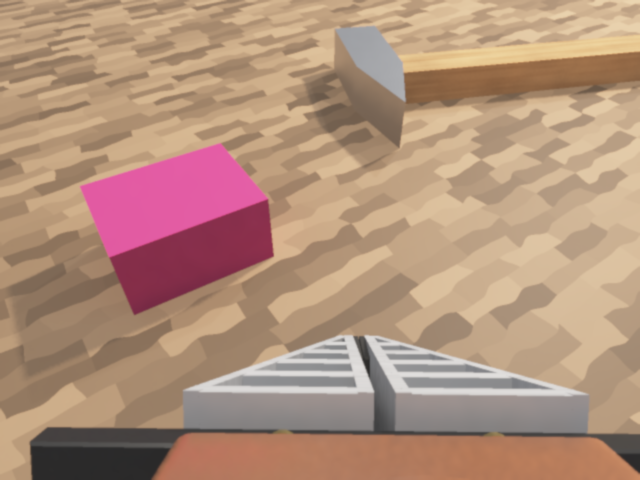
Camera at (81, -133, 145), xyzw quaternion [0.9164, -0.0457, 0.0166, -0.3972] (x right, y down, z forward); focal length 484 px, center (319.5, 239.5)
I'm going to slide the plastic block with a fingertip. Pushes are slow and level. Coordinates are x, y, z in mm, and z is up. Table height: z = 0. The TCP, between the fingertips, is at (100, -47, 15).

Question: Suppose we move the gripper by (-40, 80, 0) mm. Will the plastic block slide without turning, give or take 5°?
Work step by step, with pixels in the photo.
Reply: The push goes from (358, 354) to (238, 203).
In the photo, it goes mostly up.
The center of mass is at (180, 222).
The push's line passes right of the center of mass.
Pushing up, right of the center of mass, turns it counterclockwise.
Answer: No

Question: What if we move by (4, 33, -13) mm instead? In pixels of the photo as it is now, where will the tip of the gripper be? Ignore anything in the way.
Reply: (352, 298)

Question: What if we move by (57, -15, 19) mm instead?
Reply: (576, 344)

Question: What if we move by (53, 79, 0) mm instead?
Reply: (449, 191)

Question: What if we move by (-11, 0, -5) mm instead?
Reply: (323, 366)

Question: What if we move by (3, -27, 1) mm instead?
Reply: (384, 434)

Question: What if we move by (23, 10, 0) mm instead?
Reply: (423, 323)
